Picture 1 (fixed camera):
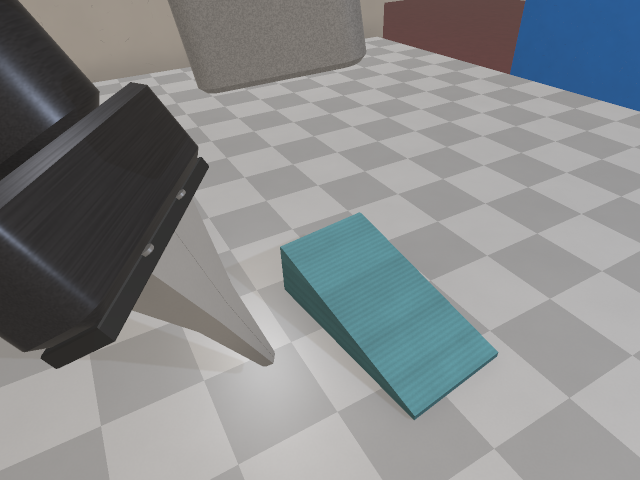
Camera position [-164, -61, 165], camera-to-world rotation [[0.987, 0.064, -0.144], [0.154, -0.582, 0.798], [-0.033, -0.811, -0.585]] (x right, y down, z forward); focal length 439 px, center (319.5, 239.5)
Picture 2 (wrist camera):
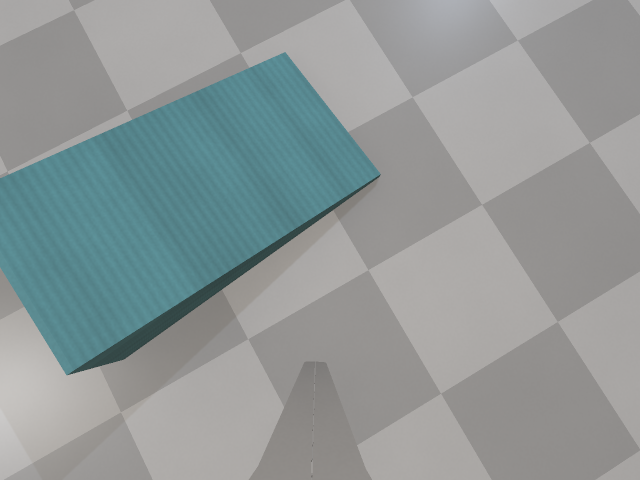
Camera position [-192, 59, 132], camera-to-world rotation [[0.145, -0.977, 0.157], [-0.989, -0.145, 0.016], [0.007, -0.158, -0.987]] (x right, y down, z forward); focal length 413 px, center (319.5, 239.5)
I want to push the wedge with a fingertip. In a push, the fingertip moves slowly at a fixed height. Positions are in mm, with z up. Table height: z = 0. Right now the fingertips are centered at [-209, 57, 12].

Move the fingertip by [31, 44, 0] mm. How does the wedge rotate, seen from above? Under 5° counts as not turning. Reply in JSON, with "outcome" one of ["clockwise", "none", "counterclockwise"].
{"outcome": "none"}
